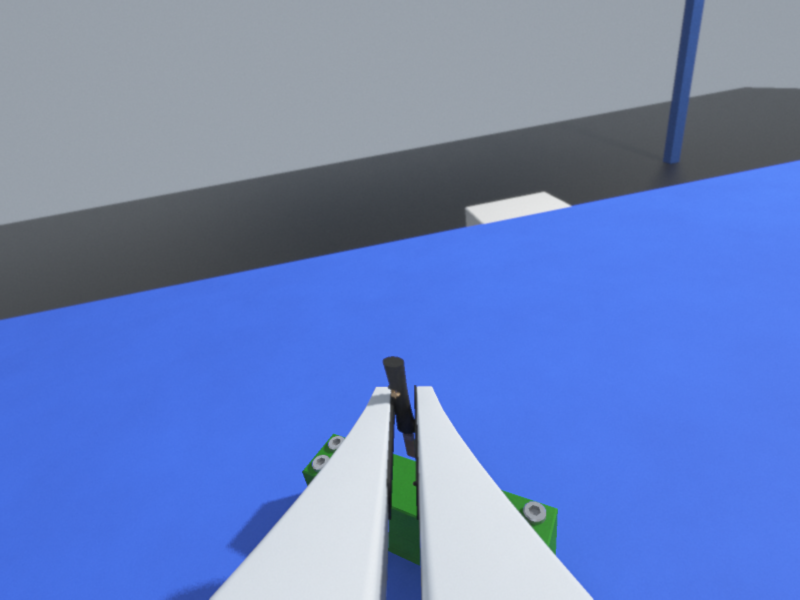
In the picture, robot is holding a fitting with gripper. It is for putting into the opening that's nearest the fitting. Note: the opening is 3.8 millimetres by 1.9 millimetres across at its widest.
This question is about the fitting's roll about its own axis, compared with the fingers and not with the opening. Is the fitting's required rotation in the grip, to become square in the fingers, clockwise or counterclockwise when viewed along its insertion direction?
Counterclockwise
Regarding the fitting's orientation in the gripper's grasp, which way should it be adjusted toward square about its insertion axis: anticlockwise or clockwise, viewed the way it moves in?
Anticlockwise
